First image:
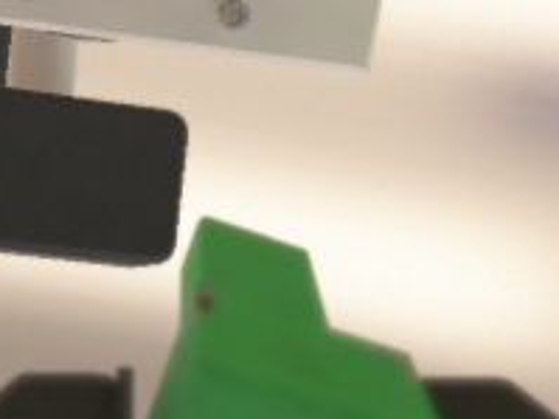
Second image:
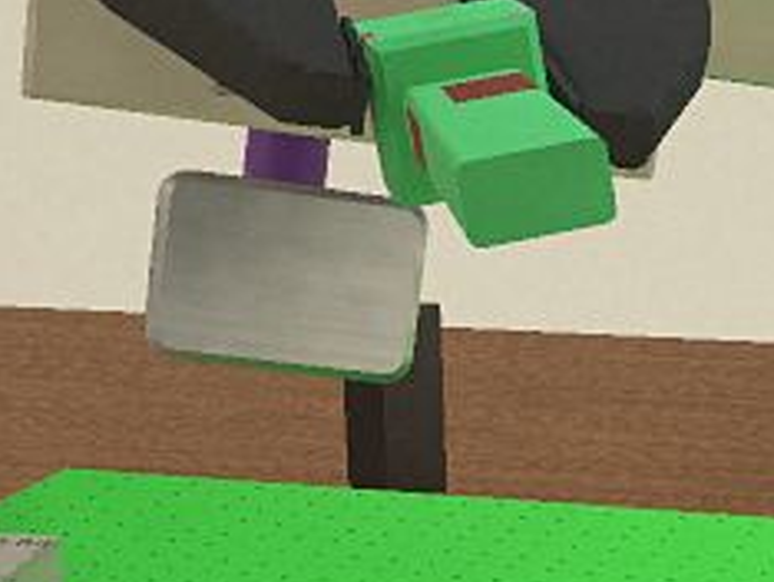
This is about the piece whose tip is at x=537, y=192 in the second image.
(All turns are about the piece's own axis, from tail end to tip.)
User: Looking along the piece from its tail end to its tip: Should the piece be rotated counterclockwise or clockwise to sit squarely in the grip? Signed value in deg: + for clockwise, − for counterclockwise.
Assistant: -19
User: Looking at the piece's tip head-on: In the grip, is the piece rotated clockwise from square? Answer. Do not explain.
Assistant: No
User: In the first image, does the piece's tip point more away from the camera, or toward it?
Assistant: Away
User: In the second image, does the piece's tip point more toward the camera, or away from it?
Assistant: Toward
